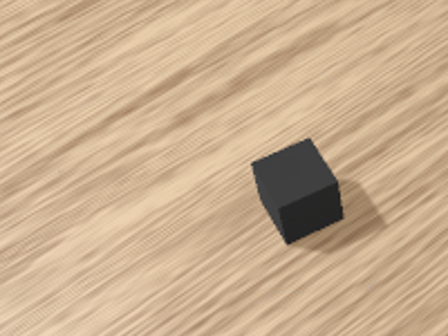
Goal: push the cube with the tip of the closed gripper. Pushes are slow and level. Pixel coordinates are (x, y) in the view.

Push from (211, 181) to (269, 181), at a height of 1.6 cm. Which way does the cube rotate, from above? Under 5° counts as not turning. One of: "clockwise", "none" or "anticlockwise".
clockwise
